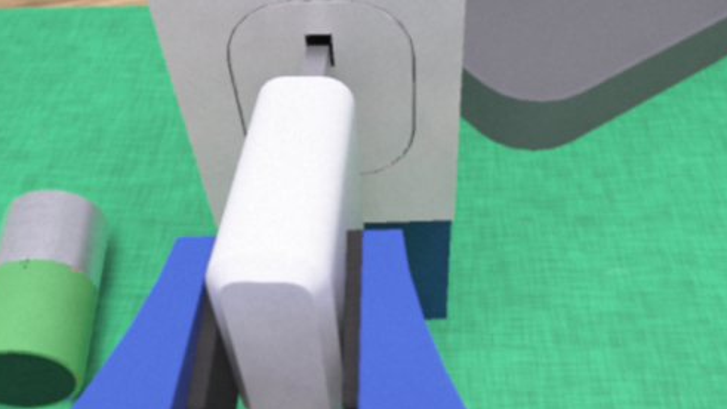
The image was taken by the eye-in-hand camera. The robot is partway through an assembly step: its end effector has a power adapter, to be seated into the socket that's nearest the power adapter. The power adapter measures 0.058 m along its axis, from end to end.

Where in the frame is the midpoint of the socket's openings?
(325, 98)
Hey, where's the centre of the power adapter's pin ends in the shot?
(325, 108)
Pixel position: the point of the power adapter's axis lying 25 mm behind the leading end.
(309, 196)
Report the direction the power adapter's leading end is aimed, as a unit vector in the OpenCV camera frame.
[0.04, -0.69, 0.73]
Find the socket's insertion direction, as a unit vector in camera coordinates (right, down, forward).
[-0.02, -0.74, 0.68]
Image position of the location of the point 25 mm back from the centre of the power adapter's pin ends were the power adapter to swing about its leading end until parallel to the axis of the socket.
(318, 204)
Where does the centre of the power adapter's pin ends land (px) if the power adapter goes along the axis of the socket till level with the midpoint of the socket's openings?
(325, 104)
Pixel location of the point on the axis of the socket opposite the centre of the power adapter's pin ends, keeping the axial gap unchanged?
(325, 102)
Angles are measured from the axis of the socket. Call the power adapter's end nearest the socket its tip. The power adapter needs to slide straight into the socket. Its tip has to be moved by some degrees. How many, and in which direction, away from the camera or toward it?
4 degrees, toward the camera.
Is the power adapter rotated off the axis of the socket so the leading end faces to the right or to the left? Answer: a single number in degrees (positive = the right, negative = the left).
4
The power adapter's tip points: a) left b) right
b
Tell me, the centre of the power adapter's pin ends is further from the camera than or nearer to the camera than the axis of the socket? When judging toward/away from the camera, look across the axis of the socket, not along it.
Further
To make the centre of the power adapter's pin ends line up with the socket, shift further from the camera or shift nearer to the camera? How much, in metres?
0.002 m nearer
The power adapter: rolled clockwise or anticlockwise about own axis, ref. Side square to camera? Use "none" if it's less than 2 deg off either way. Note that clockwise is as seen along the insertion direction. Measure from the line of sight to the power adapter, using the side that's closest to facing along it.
Anticlockwise
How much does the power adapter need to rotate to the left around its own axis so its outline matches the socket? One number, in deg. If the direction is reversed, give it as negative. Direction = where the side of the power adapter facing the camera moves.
0
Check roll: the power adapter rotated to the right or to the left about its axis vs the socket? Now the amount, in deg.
0 deg
